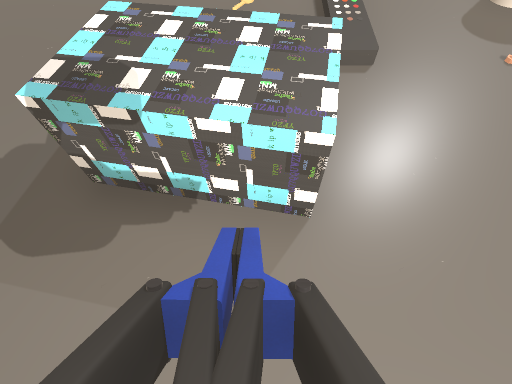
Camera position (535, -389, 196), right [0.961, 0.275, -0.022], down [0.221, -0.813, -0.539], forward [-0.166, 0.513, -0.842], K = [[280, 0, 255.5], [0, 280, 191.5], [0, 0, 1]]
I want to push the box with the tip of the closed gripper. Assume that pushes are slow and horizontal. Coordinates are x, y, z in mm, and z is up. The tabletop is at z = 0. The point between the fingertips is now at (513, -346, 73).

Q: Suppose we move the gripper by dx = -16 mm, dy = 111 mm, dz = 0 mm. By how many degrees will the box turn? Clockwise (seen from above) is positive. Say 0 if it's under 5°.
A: -22
